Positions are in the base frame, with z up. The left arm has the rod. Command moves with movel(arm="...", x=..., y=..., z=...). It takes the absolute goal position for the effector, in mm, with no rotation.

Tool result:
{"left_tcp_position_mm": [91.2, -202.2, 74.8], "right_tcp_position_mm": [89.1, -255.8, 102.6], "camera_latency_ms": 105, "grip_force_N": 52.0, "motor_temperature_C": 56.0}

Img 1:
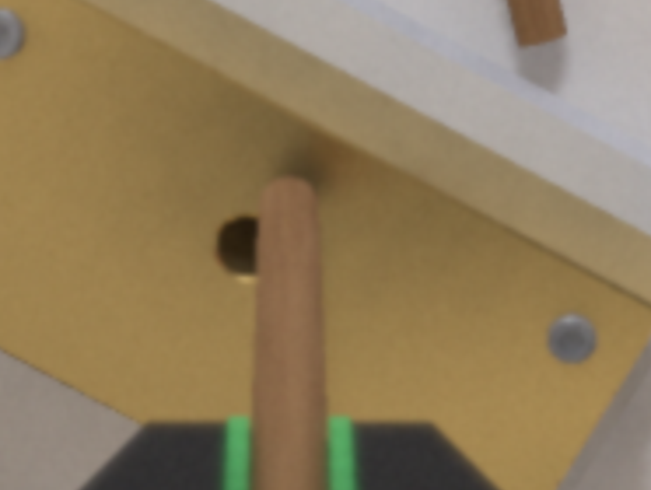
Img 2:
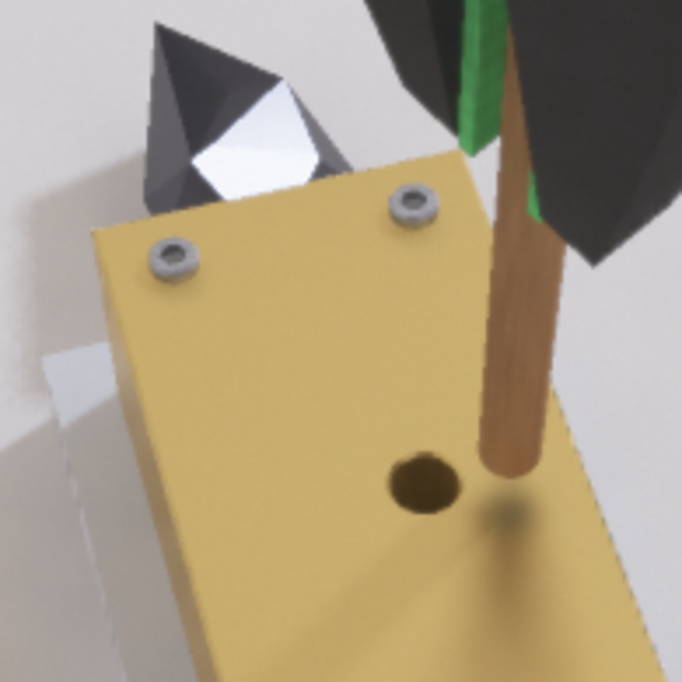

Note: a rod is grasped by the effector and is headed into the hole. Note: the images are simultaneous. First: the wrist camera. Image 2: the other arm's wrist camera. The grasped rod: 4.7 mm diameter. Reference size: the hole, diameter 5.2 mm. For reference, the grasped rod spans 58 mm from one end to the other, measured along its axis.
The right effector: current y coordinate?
-255.8 mm

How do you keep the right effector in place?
movel(arm="right", x=89.1, y=-255.8, z=102.6)
